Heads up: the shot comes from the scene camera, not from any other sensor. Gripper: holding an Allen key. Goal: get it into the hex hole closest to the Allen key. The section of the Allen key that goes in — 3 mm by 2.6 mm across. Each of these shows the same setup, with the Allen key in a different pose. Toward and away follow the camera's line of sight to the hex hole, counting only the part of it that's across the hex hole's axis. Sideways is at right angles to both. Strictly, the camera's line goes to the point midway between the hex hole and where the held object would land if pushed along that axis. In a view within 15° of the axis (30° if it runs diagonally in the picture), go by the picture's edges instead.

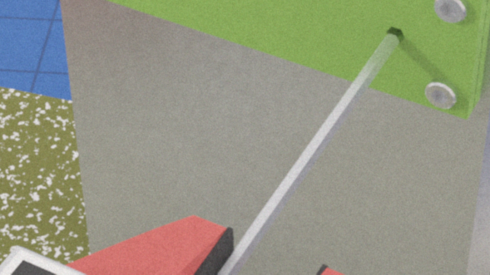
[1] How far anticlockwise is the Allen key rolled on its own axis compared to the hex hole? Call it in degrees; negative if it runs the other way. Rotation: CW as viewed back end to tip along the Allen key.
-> 0
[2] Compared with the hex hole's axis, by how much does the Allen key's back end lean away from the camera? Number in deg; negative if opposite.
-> 0
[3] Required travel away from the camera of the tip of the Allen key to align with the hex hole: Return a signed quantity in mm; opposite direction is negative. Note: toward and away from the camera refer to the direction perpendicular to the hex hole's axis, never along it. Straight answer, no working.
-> 0.0
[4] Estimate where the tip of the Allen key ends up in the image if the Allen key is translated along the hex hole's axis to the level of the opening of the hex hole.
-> x=395, y=34
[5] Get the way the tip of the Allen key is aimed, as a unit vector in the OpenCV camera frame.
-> [0.51, -0.58, 0.63]

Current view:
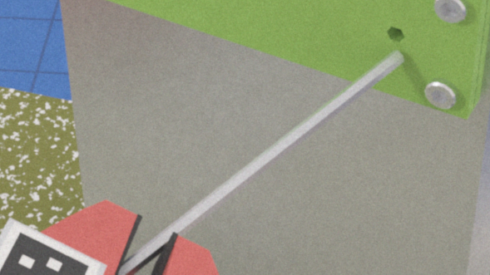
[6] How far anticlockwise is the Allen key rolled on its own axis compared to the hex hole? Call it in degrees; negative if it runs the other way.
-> -22
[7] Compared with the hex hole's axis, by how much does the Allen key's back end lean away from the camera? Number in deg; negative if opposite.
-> 17
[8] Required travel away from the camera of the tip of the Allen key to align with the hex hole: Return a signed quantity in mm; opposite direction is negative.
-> -3.4
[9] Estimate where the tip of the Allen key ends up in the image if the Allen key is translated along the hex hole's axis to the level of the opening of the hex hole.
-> x=400, y=53
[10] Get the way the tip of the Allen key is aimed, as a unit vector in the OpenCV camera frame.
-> [0.76, -0.56, 0.33]

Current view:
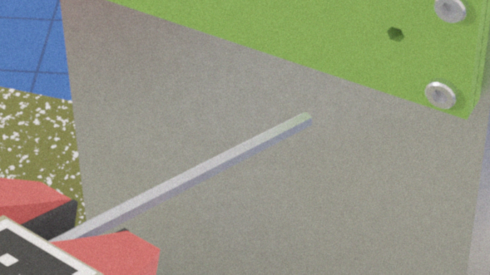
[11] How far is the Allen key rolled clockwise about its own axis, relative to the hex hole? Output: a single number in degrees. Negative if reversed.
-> 19
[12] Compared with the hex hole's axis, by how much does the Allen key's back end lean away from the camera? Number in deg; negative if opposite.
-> -14
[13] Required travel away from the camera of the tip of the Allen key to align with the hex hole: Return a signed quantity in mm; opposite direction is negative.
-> -1.7
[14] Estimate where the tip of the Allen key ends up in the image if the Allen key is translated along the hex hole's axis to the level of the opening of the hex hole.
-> x=373, y=27
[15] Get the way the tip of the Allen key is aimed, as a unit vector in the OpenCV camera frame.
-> [0.62, -0.25, 0.74]
